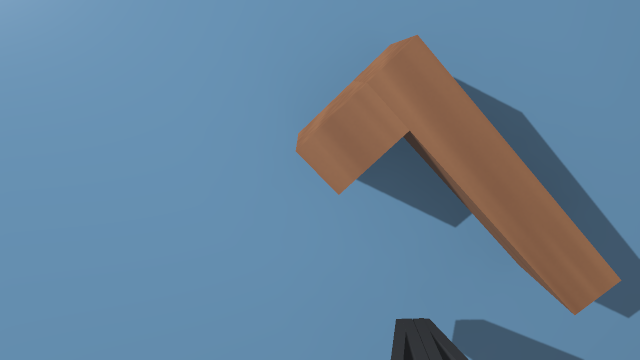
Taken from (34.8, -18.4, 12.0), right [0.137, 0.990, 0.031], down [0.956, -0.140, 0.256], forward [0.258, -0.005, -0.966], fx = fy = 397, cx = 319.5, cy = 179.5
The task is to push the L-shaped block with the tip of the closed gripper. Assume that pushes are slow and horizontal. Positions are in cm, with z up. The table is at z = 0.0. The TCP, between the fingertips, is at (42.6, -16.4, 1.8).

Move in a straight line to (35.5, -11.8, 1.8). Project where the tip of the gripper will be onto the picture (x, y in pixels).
(568, 67)

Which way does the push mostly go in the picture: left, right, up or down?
up

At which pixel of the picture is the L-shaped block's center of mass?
(451, 165)

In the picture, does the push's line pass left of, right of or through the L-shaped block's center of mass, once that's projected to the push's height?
Right of it

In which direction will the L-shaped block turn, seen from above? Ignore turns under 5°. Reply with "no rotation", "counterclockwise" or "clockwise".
counterclockwise

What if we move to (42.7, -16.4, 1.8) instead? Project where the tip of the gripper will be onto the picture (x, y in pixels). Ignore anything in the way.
(411, 335)
